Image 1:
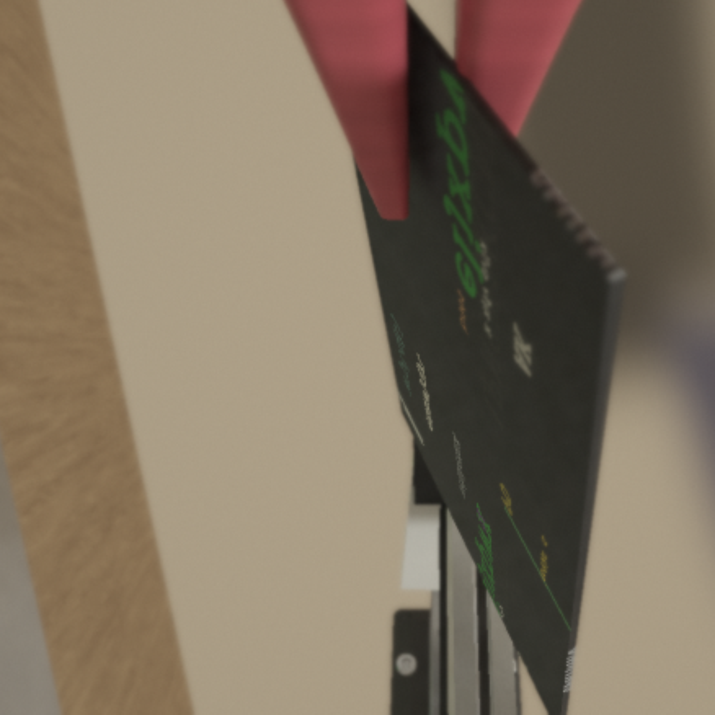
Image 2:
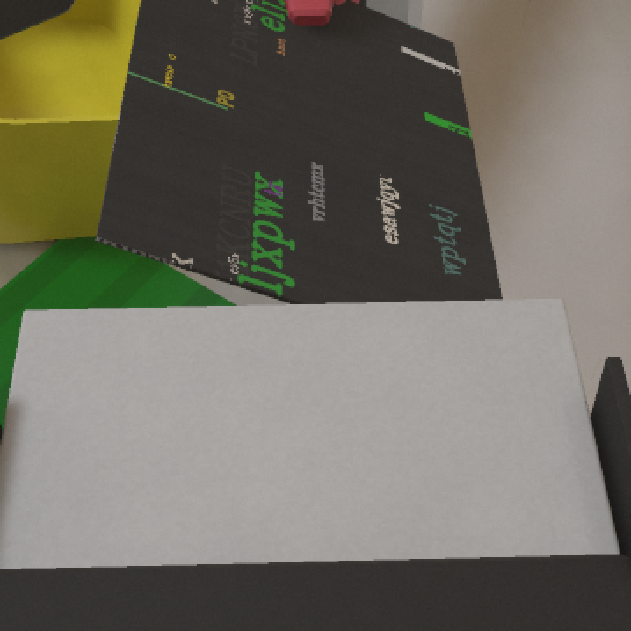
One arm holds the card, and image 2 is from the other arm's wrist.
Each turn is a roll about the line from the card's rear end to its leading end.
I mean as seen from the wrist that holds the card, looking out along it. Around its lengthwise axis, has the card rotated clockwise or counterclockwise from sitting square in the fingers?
counterclockwise

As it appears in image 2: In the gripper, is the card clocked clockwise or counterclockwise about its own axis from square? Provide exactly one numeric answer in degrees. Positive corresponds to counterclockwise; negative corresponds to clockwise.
-23

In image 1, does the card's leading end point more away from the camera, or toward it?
away
